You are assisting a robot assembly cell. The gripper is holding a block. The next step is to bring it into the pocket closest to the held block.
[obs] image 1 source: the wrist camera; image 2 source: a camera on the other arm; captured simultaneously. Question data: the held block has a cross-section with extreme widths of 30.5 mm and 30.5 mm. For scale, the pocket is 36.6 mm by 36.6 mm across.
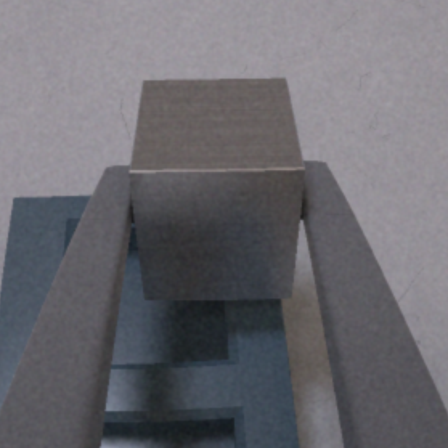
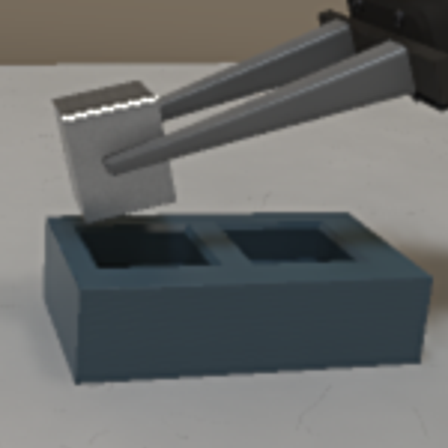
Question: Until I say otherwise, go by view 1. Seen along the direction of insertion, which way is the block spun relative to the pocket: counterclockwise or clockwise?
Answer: It's spun clockwise.

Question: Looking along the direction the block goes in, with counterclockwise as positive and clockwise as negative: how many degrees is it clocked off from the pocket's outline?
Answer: -3°

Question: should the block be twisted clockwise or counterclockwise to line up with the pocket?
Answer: counterclockwise

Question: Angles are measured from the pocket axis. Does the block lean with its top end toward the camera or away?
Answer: away

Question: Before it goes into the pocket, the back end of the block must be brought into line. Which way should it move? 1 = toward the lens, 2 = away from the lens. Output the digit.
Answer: 1

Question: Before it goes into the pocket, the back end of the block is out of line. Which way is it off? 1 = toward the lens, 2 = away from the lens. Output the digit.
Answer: 2

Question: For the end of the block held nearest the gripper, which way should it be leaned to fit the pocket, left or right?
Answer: left

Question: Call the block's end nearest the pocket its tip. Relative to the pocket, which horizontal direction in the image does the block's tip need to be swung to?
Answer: Right

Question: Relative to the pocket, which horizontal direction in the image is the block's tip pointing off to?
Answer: Left

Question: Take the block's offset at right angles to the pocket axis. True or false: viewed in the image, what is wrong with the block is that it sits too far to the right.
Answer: True

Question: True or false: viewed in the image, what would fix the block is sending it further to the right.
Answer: False

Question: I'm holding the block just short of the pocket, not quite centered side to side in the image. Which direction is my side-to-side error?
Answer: Rightward.

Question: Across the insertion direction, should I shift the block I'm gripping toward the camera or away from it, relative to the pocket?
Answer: I should shift it toward the camera.
